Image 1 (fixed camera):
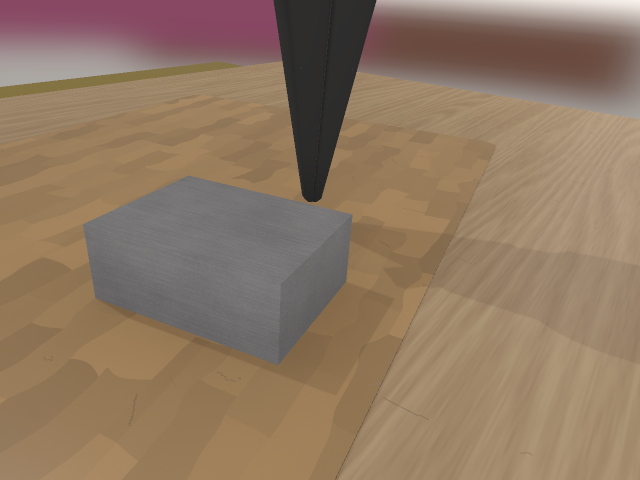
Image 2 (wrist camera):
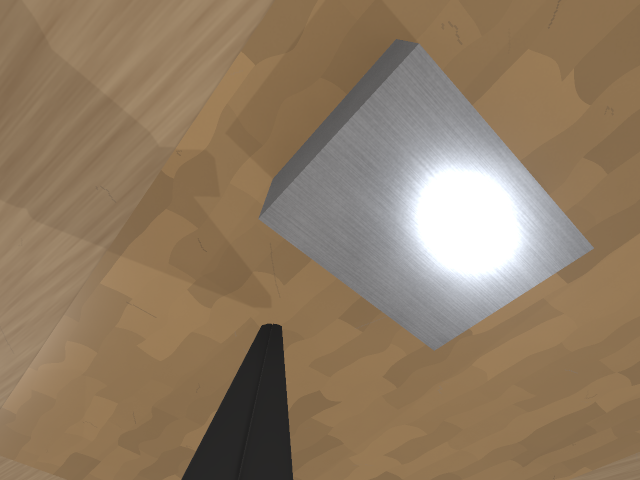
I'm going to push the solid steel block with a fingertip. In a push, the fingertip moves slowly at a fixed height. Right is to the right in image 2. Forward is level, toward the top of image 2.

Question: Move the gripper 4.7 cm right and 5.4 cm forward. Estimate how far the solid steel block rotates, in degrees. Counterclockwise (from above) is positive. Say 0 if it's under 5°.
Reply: 0
